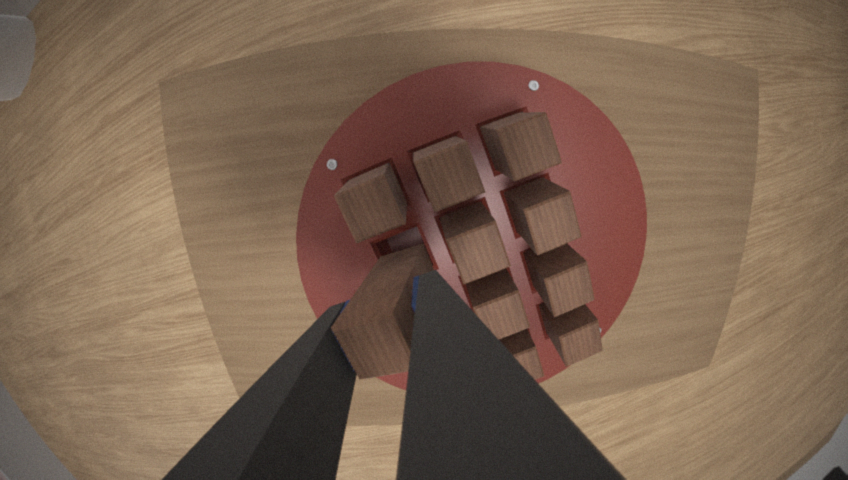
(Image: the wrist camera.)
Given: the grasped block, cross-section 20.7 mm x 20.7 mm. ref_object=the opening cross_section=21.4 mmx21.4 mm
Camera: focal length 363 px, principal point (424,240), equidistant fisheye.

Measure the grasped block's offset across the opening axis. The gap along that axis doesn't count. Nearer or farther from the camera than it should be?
farther
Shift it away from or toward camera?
Toward
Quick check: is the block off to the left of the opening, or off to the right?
It's off to the right.
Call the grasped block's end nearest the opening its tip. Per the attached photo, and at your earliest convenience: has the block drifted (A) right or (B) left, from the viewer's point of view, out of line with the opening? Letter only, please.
A
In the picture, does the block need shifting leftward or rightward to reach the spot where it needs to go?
It needs shifting leftward.
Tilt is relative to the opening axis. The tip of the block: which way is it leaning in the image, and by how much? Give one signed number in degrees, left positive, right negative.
-10°
